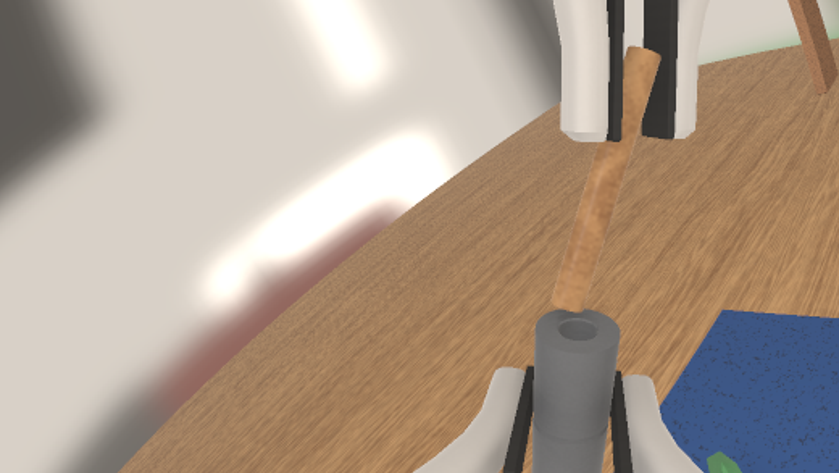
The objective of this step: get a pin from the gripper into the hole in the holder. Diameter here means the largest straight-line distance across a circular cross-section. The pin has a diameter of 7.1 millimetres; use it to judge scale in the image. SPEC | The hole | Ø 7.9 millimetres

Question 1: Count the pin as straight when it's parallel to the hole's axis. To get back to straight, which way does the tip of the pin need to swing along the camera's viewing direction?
Away from the camera
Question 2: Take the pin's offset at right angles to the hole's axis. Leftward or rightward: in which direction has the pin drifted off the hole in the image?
Leftward
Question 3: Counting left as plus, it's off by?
2.6 mm
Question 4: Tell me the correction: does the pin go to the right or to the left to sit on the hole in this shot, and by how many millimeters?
To the right, 2.6 millimeters
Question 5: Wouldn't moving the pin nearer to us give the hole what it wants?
Yes
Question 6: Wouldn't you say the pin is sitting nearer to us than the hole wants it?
No
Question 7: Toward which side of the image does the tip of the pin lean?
Left
